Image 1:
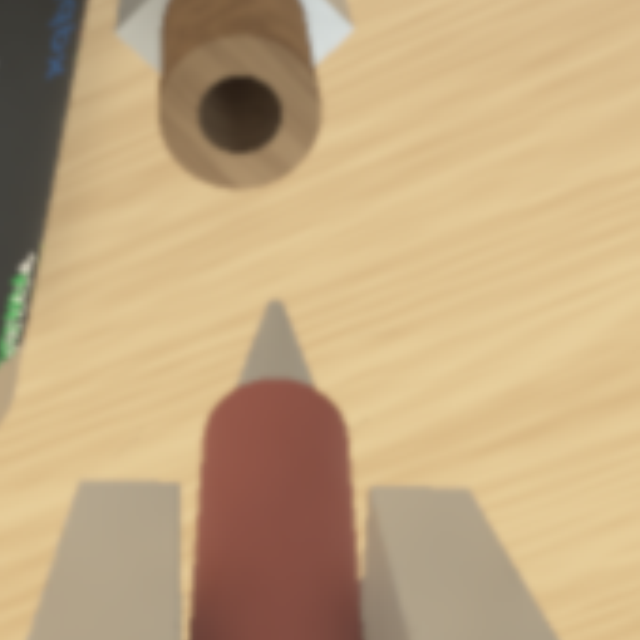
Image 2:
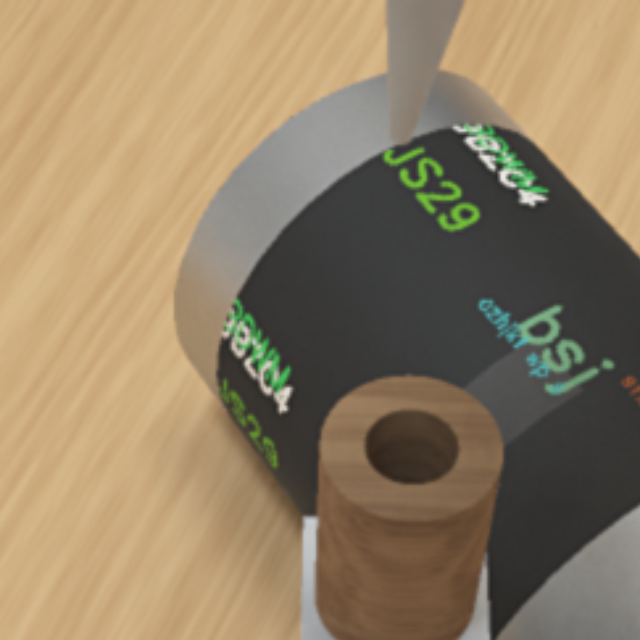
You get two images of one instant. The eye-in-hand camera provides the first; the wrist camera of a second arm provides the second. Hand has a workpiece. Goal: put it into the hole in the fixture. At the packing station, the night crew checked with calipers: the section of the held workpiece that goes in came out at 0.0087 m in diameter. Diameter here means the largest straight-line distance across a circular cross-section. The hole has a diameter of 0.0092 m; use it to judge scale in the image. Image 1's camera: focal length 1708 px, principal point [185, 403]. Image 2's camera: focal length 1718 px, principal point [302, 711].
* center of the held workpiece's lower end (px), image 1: [275, 308]
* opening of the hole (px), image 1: [240, 115]
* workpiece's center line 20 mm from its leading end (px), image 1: [275, 416]
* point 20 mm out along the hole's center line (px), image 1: [245, 194]
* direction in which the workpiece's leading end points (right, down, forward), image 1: [0.04, -0.48, 0.88]
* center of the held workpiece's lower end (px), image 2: [399, 136]
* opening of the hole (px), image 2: [411, 446]
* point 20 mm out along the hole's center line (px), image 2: [428, 301]
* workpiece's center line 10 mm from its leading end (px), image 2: [419, 30]
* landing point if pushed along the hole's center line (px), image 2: [374, 441]
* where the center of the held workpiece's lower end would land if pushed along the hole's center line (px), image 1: [260, 139]
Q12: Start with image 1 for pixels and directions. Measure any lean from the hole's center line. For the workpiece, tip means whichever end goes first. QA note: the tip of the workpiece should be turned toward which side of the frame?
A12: Left
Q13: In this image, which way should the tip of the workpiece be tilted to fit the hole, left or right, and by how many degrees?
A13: Left, 2 degrees
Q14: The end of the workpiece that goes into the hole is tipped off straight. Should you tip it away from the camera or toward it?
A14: toward
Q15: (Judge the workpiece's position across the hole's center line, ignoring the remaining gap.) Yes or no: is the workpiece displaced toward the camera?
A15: No
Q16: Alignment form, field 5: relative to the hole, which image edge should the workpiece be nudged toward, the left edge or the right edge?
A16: Left edge
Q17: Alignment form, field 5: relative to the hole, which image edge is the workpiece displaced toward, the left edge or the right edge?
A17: Right edge
